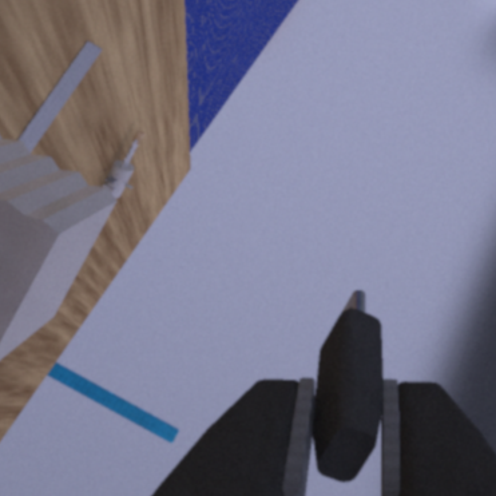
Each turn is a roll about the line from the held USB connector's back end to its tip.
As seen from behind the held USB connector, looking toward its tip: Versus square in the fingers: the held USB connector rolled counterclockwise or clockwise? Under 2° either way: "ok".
Clockwise
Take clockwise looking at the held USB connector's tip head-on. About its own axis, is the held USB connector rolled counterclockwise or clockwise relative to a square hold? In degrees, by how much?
Counterclockwise, 26°
